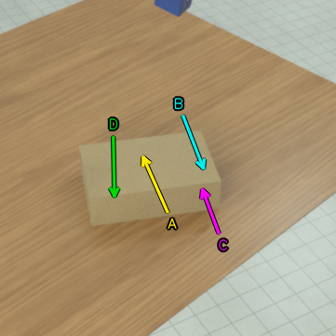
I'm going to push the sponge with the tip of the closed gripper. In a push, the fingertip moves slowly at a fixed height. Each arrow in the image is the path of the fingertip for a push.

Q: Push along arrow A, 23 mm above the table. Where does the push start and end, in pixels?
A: From (167, 211) to (143, 157)

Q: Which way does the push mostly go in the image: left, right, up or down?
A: up

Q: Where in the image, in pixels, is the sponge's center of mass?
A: (148, 176)

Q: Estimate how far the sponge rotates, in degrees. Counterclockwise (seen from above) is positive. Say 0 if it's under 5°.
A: 0
